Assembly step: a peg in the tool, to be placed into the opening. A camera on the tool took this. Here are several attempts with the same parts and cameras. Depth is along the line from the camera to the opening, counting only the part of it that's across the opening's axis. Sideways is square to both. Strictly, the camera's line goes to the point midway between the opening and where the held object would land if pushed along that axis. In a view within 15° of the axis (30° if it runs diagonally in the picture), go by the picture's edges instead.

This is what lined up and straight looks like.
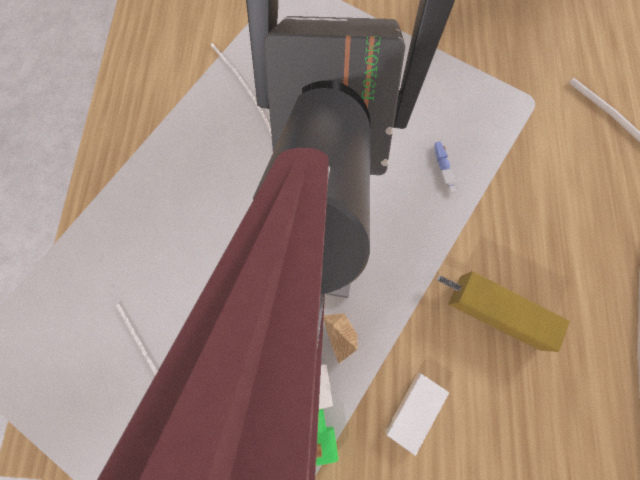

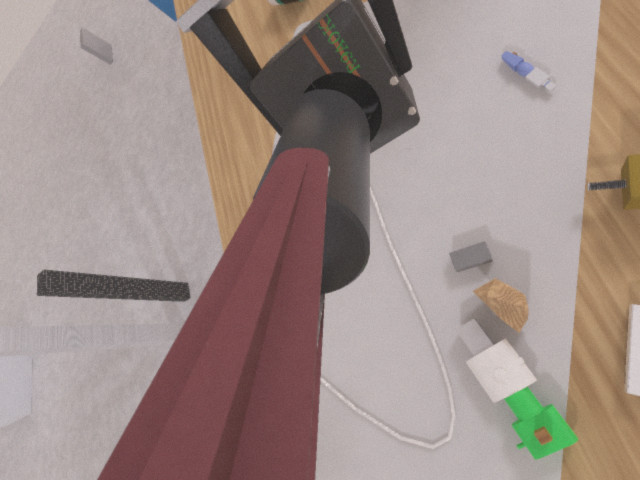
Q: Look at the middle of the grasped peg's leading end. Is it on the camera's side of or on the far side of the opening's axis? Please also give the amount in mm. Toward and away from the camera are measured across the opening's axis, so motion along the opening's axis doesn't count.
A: Far side, 2.7 mm
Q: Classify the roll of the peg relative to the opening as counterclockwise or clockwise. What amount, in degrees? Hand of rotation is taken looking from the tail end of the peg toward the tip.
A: Clockwise, 38°
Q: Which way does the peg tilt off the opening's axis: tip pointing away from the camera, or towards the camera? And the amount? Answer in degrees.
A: 0°
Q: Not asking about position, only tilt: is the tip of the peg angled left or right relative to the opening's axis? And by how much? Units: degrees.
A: 0°
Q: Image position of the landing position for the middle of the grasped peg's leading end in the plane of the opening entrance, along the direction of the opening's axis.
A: [328, 119]
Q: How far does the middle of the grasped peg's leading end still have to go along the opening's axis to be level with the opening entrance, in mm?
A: 16.5 mm

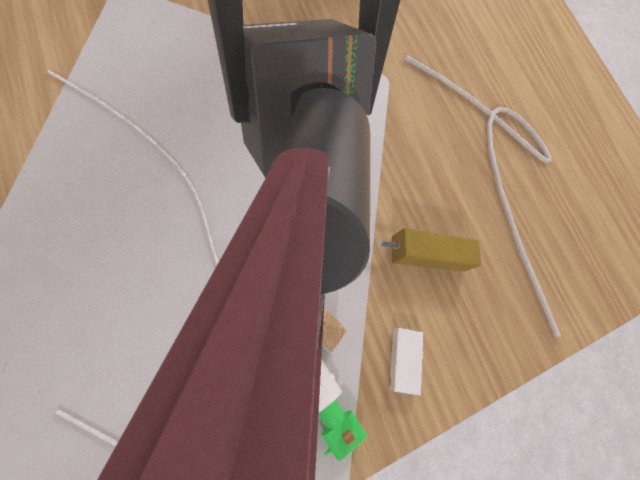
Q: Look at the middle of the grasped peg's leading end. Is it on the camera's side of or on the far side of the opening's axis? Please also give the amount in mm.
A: Camera's side, 2.3 mm
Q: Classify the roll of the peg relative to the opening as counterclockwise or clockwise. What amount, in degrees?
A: Clockwise, 5°
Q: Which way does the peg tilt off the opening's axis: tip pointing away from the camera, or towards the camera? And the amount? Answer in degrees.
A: Away, 21°
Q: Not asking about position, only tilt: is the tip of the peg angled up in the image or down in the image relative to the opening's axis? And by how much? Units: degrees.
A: Up, 21°
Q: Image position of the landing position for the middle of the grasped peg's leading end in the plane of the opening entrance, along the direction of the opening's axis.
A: [312, 121]
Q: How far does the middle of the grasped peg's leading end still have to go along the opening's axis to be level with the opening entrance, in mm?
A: 14.7 mm

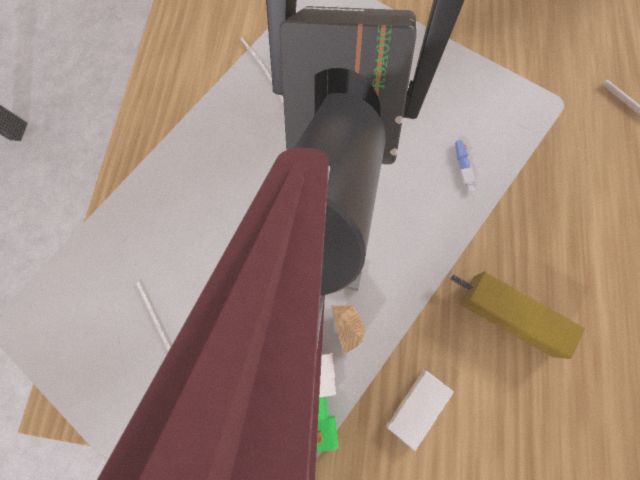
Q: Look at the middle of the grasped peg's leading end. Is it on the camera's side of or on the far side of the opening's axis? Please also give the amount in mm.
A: Far side, 3.2 mm
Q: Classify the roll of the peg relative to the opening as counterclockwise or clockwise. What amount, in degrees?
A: Clockwise, 17°
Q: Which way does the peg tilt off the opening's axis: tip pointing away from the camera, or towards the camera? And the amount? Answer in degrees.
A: Away, 1°
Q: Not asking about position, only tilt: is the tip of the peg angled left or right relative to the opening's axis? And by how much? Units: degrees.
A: Right, 1°
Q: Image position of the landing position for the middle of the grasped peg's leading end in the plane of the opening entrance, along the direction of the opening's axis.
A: [345, 123]
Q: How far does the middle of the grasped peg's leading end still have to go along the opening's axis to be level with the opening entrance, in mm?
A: 17.2 mm

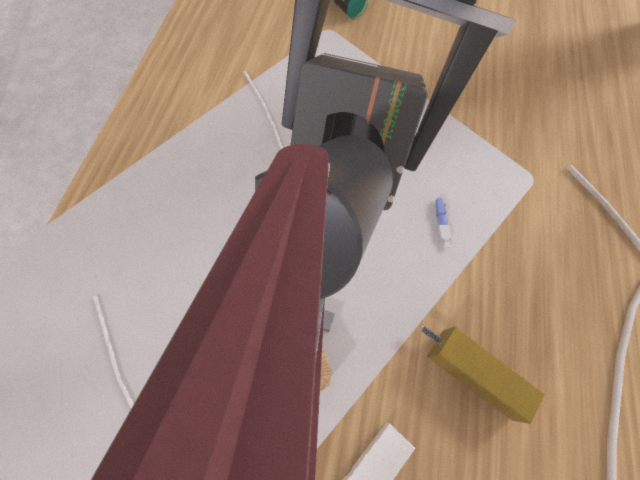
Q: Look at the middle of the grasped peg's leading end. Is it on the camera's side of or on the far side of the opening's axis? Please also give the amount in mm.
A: Far side, 5.6 mm
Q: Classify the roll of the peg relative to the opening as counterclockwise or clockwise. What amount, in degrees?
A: Counterclockwise, 8°
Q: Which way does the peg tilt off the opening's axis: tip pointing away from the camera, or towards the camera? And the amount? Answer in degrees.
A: Away, 7°
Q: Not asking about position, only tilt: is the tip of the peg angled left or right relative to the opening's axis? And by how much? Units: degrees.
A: Right, 8°
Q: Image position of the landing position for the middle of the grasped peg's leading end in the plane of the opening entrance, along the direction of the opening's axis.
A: [353, 169]
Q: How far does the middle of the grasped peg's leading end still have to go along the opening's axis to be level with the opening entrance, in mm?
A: 12.2 mm

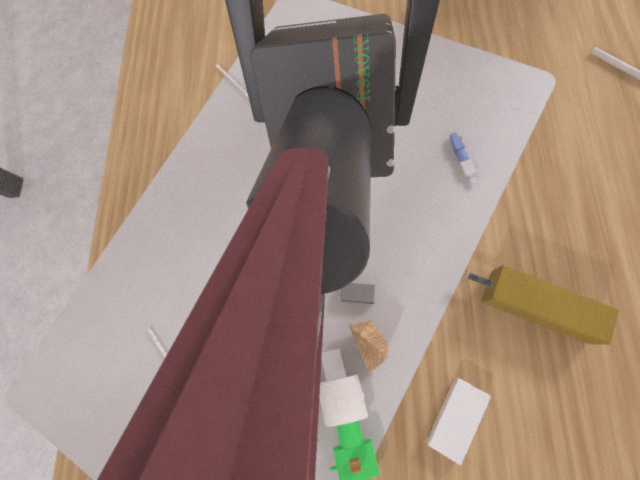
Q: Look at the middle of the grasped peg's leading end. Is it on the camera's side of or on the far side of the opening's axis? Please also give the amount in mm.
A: 0.0 mm
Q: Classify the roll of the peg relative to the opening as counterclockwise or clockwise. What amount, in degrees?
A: 0°
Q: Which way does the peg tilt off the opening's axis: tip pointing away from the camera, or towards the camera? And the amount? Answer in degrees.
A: 0°
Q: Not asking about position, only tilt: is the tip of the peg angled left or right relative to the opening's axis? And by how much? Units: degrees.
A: 0°
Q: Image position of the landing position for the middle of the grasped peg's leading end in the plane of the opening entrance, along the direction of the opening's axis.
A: [325, 132]
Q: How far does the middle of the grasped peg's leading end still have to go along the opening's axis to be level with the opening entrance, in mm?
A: 1.4 mm

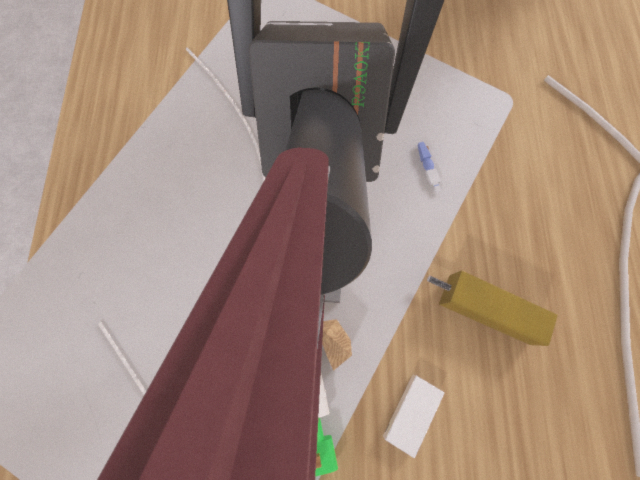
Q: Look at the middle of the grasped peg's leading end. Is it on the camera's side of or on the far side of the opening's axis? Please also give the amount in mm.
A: 0.0 mm
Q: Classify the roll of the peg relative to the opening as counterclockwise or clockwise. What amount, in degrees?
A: Clockwise, 18°
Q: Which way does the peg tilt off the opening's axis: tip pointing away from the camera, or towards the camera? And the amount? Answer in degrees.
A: Away, 1°
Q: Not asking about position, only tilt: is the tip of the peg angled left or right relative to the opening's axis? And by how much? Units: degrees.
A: Right, 1°
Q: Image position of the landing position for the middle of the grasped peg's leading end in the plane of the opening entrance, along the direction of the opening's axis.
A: [316, 133]
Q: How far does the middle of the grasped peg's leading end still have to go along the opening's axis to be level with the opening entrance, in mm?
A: 1.5 mm

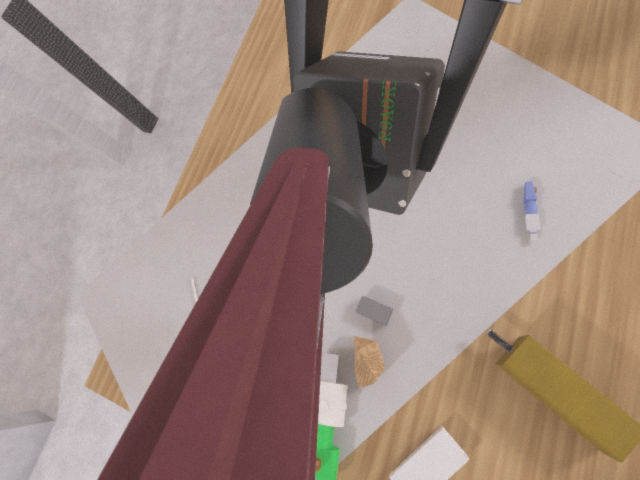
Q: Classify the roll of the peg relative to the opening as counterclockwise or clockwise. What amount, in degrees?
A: Counterclockwise, 2°
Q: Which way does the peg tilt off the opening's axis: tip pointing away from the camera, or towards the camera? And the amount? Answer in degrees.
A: Away, 18°
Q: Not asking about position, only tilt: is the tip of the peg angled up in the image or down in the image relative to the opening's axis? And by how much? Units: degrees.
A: Up, 19°
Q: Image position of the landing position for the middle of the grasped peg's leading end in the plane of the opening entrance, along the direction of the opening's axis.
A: [322, 125]
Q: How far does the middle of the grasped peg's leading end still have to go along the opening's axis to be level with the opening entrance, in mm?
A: 9.1 mm
